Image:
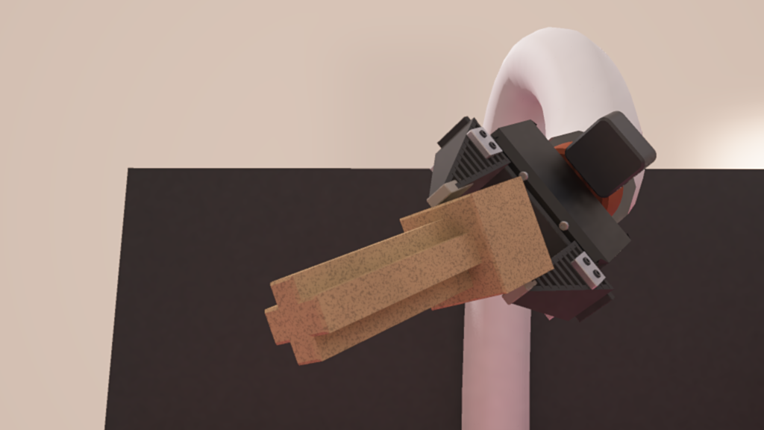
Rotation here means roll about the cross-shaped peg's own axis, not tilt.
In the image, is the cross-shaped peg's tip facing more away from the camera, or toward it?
toward

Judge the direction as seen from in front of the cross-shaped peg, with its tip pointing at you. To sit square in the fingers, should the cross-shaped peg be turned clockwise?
no

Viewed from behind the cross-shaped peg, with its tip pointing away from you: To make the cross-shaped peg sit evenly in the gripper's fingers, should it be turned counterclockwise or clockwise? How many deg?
clockwise, 19°
